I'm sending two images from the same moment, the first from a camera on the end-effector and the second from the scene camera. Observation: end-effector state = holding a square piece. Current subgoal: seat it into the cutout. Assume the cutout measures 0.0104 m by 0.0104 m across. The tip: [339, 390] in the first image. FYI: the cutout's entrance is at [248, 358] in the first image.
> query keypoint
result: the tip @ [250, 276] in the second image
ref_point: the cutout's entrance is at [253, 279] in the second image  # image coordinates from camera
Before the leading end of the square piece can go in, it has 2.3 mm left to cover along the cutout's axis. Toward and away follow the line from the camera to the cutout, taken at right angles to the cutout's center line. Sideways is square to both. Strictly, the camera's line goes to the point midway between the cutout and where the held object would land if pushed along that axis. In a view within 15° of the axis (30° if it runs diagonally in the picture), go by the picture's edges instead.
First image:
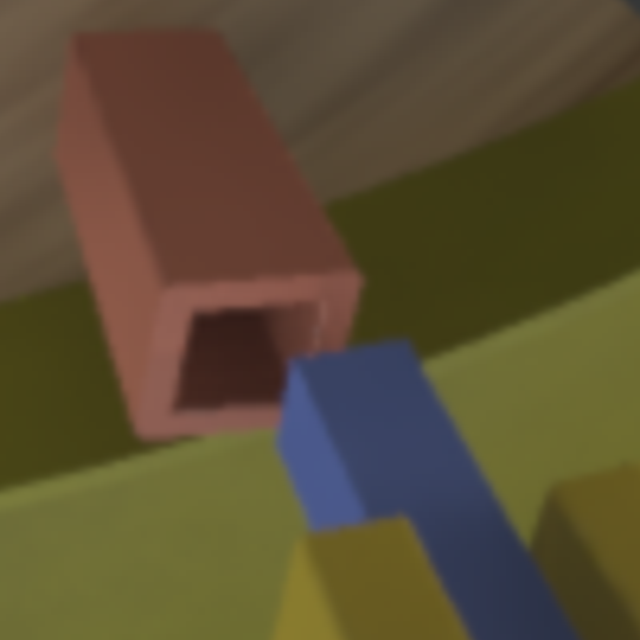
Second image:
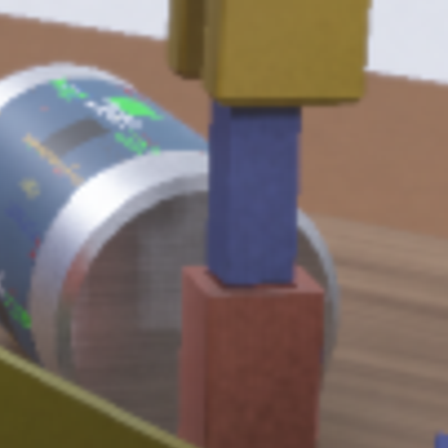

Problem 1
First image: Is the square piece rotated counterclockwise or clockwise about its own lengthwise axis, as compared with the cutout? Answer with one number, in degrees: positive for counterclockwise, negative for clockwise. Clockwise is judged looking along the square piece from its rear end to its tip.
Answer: 2.6
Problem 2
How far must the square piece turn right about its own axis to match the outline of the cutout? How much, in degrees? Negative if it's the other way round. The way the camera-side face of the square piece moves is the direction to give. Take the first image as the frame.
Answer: 2.6
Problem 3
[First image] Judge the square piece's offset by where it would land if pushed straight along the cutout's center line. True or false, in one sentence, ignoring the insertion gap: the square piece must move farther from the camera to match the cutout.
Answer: False, it must not move farther from the camera.
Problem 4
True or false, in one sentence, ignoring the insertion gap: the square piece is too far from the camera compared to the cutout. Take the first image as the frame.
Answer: True, it is too far from the camera.
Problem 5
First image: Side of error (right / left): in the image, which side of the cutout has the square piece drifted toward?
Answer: Right
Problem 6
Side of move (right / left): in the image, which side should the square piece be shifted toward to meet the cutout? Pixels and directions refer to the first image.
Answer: Left
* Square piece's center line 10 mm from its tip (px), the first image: [379, 471]
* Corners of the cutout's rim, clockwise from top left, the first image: [192, 311], [324, 301], [300, 401], [171, 413]
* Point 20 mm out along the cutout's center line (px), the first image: [320, 530]
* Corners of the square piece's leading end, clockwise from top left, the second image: [206, 269], [273, 265], [295, 283], [226, 287]
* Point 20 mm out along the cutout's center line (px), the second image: [259, 125]
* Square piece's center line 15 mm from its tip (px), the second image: [253, 159]
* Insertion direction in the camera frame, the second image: [-0.01, 0.90, 0.43]
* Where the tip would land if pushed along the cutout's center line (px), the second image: [249, 293]
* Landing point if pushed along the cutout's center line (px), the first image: [331, 372]
